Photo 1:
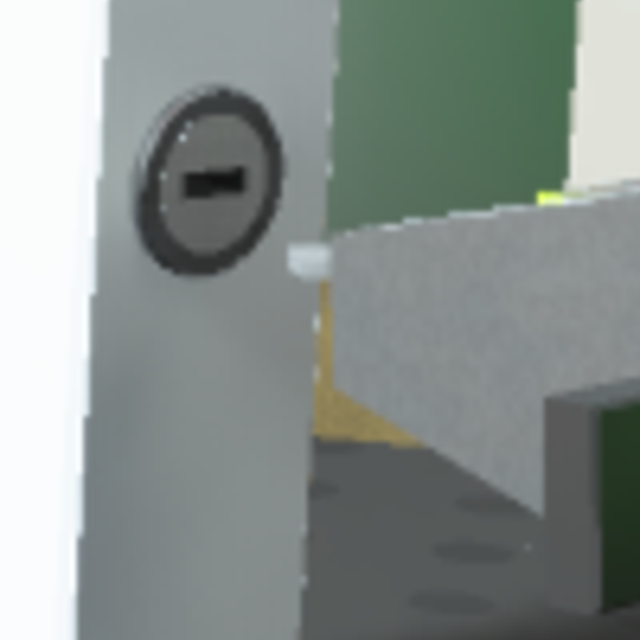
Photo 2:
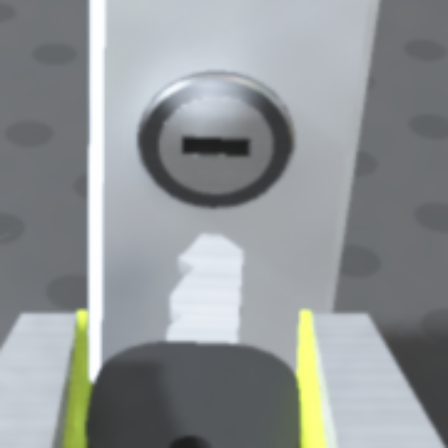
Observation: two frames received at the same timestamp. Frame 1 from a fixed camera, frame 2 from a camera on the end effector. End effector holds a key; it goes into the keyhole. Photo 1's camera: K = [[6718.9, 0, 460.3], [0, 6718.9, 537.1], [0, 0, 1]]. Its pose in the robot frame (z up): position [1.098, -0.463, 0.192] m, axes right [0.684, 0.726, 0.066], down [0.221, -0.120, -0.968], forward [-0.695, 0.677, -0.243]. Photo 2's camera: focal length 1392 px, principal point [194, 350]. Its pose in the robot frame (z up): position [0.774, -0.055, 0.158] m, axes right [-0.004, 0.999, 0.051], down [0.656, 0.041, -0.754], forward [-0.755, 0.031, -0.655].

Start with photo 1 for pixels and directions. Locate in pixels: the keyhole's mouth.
[213, 183]
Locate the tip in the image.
[297, 256]
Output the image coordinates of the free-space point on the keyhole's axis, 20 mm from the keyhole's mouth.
[356, 223]
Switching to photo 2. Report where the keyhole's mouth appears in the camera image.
[216, 146]
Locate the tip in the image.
[210, 241]
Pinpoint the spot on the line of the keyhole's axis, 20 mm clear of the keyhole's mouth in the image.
[217, 249]
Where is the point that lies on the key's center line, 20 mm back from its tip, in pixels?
[200, 351]
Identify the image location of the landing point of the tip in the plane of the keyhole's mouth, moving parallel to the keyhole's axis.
[210, 178]
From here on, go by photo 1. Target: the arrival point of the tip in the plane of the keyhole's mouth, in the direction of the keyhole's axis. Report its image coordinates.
[207, 230]
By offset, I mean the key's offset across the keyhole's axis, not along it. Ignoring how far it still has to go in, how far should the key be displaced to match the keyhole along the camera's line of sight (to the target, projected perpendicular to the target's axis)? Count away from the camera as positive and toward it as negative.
-0.9 mm
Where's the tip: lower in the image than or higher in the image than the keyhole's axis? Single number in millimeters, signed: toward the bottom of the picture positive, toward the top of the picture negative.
+4.4
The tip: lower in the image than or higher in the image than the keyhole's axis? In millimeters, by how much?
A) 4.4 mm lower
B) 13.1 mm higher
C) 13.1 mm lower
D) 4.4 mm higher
A
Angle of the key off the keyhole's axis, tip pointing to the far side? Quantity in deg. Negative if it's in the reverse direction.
+4
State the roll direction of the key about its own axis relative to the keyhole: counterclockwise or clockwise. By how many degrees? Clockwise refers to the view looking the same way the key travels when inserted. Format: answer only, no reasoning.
3 deg counterclockwise
